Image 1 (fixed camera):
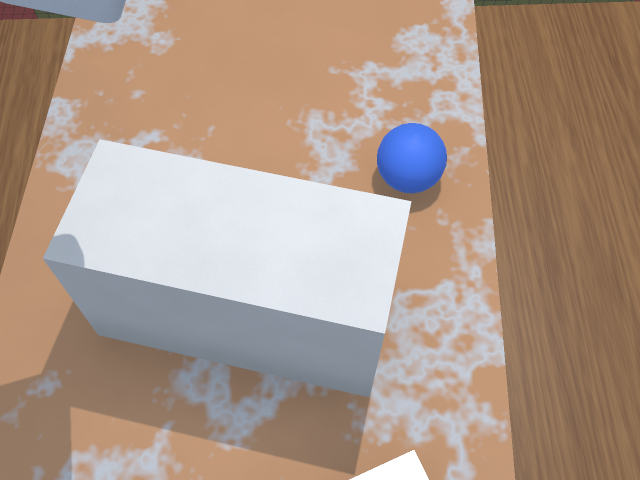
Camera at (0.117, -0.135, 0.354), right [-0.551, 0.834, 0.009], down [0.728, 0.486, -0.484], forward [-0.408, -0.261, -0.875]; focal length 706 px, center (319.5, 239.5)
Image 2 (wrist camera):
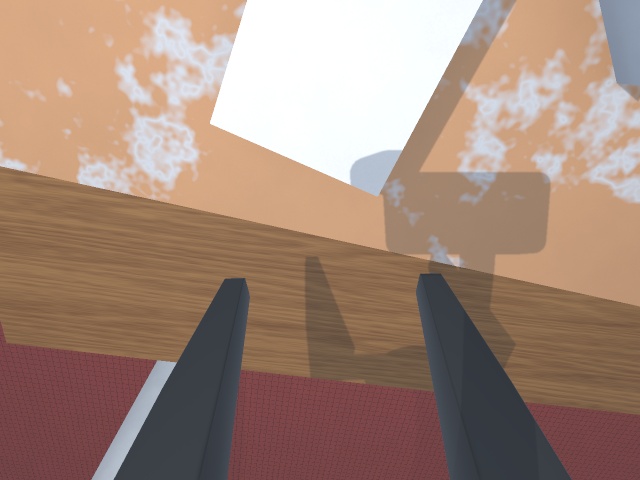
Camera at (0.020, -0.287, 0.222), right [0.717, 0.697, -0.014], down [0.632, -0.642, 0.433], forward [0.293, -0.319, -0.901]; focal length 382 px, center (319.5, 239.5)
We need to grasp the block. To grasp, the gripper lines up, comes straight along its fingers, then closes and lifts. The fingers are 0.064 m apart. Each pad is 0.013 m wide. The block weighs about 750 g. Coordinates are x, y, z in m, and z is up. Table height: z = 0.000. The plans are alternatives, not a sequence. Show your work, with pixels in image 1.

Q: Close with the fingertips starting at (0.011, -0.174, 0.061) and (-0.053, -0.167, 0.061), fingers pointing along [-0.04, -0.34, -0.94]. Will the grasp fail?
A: Open fingertips: (374, 343) and (457, 244)
Their height above the table: 0.061 m
Way in: a finger hits the block at (384, 333).
Answer: Yes

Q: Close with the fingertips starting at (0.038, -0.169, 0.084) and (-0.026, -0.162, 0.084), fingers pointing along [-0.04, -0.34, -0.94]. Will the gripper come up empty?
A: Open fingertips: (353, 382) and (446, 270)
Their height above the table: 0.084 m
Way in: clear.
The fingers overlap it by 0.003 m from their tips.
They meet a corner or a slope.
That's too steep for friction to hold.
Answer: Yes
